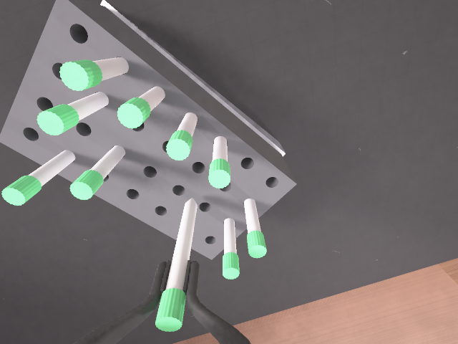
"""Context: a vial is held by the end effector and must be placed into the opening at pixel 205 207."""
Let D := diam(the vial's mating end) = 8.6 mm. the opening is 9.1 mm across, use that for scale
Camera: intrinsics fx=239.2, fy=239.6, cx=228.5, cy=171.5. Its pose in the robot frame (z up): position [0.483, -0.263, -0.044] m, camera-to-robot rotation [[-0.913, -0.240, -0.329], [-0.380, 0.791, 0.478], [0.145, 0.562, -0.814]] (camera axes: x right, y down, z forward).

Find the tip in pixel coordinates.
(192, 199)
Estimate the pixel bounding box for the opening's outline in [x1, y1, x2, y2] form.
[199, 202, 211, 211]
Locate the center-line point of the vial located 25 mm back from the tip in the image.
(187, 222)
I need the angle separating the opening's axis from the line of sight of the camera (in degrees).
37
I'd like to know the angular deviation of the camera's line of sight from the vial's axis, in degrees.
36
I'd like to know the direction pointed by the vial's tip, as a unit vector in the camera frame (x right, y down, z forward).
[-0.02, -0.49, 0.87]
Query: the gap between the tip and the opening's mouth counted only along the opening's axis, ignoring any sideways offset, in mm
6.8
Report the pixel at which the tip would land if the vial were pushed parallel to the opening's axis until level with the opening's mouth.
(193, 193)
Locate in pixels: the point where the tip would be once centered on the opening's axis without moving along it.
(204, 212)
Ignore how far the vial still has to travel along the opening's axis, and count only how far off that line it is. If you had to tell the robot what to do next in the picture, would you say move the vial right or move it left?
I'd say move it right.
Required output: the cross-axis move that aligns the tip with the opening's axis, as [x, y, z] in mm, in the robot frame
[-12.0, 8.3, 2.3]
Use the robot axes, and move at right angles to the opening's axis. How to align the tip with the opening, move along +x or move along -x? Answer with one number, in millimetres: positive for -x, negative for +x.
+12.0
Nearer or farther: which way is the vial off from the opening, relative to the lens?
Nearer
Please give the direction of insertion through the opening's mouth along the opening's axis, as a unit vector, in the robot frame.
[-0.15, 0.05, -0.99]
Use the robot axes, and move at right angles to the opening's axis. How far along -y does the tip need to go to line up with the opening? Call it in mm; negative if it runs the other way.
-8.3
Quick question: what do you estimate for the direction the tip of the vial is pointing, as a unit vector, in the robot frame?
[-0.15, 0.04, -0.99]
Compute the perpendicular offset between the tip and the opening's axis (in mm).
14.8
